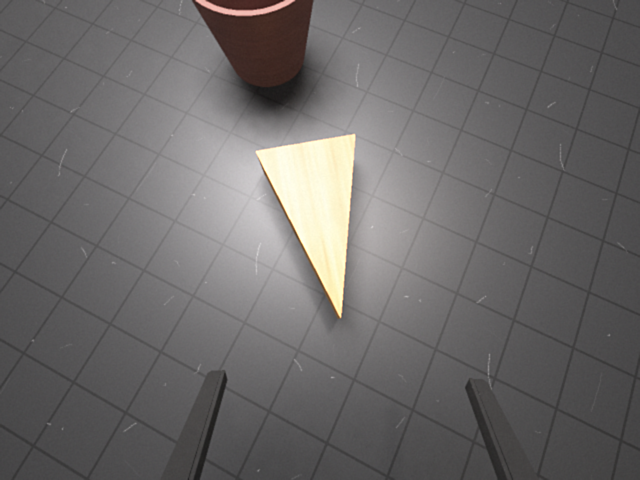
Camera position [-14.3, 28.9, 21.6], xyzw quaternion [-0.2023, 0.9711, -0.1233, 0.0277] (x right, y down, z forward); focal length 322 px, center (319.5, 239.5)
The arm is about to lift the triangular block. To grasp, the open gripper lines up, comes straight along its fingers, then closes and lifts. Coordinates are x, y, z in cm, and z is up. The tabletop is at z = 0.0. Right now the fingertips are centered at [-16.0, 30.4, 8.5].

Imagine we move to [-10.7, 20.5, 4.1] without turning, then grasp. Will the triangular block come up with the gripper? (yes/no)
no
